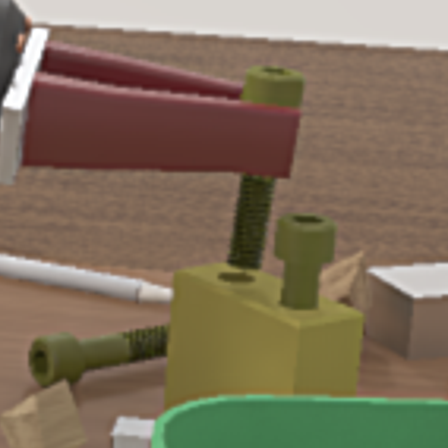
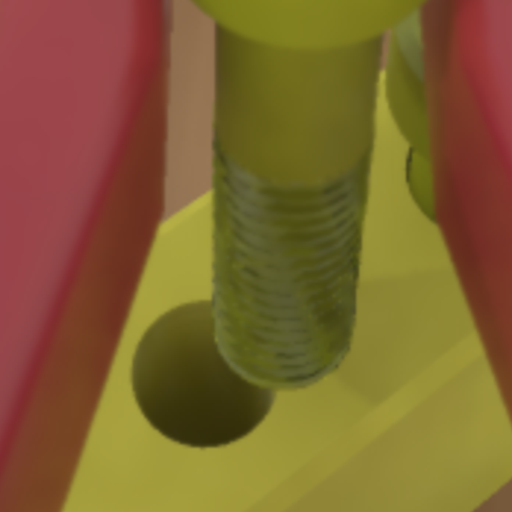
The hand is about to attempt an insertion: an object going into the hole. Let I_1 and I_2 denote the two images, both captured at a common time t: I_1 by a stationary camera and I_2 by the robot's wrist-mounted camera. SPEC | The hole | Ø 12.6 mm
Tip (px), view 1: (243, 265)
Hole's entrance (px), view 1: (236, 277)
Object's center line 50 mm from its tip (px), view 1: (269, 114)
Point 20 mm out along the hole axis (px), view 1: (241, 218)
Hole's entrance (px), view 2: (205, 372)
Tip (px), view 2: (282, 325)
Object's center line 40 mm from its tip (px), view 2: (298, 38)
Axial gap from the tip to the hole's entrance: 6.1 mm
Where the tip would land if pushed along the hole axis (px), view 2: (280, 355)
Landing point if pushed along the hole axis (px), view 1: (242, 283)

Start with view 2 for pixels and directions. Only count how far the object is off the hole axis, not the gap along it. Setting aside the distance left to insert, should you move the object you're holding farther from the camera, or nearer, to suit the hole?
Nearer

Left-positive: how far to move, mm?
6.3 mm

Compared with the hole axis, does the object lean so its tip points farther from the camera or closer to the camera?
Closer

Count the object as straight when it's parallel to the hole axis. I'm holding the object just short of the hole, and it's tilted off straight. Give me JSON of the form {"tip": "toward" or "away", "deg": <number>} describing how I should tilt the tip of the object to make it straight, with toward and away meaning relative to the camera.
{"tip": "away", "deg": 5}

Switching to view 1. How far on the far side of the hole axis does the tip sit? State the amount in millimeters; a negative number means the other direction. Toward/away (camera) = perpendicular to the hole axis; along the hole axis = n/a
-6.2

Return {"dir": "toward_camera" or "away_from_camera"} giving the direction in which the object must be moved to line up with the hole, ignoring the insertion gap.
{"dir": "away_from_camera"}

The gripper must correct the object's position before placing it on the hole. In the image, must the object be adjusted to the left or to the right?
To the left

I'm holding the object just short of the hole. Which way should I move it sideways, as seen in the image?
Left.
